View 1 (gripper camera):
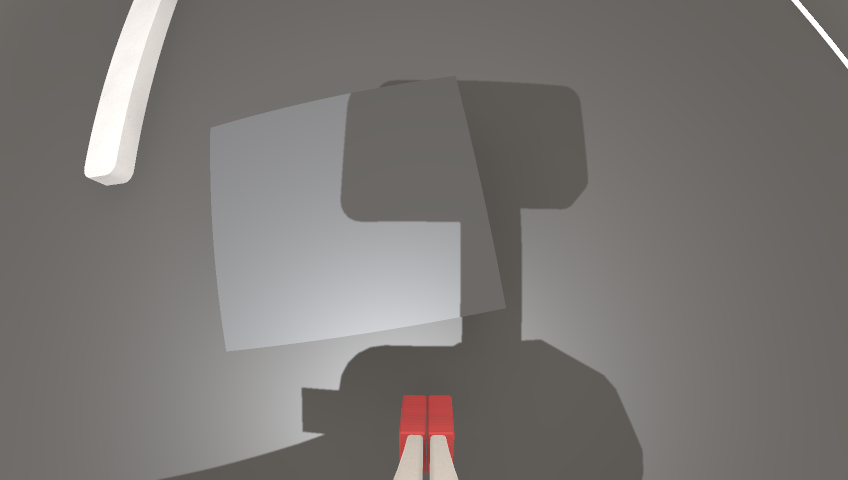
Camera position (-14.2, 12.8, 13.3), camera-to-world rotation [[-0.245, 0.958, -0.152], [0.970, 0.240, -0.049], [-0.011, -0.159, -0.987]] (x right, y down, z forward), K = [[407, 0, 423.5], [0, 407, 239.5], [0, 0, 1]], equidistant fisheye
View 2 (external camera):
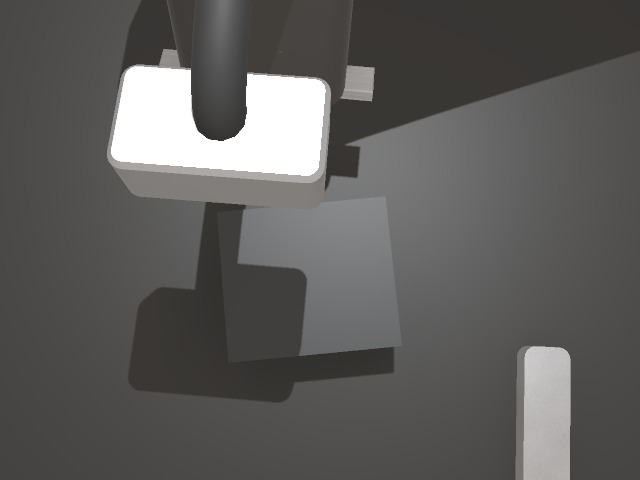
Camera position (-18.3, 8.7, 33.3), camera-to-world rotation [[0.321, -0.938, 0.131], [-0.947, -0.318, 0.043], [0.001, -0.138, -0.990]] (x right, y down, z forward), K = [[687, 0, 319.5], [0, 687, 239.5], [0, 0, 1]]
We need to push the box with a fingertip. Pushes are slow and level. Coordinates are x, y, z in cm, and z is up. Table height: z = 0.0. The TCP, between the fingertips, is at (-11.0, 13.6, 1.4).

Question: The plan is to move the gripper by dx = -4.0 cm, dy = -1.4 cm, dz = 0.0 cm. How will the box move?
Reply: It slides, and turns counterclockwise by about 10° (seen from above).
